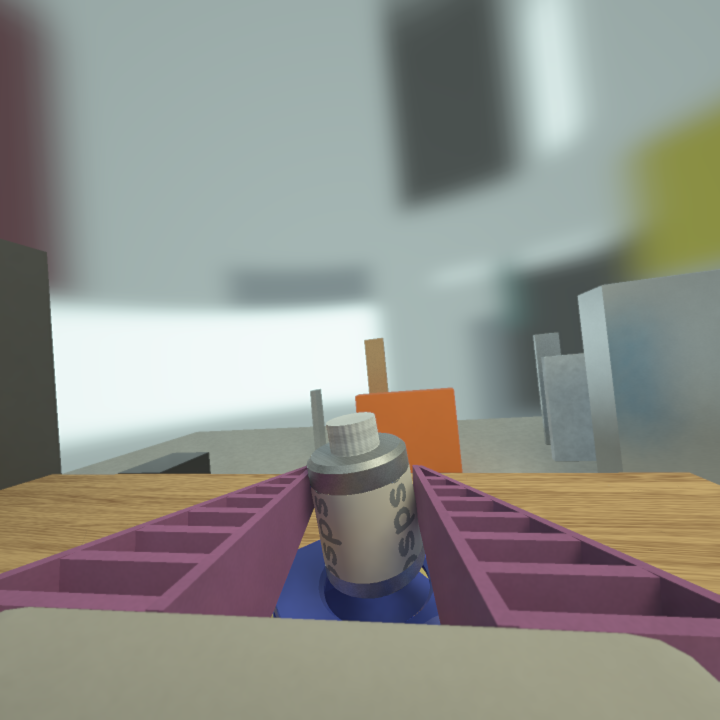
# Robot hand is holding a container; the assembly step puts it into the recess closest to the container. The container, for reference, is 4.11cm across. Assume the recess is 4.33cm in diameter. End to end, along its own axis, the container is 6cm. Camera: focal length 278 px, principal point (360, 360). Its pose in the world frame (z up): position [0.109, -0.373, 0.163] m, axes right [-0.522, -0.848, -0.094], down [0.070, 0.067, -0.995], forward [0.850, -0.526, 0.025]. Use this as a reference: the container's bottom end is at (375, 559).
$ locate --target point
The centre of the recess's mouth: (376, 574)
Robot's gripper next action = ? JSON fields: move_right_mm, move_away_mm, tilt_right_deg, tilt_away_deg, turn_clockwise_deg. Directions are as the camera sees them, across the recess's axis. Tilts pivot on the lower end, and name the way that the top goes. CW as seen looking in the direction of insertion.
{"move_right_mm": -0.5, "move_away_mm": -0.3, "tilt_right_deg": 5, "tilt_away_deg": 2, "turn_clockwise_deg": 0}
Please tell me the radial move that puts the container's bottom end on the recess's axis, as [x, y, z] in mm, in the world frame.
[0.0, 0.6, 0.0]
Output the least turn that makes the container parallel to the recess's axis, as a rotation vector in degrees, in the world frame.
[5, -1, 0]
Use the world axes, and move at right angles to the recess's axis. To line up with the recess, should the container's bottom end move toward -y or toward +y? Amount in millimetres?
+y, 1 mm
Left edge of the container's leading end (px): (332, 567)
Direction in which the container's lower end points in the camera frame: [0.18, 0.98, 0.01]
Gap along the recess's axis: 6 mm
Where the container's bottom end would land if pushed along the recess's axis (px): (377, 574)
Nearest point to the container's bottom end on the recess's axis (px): (374, 559)
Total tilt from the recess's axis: 5.3°
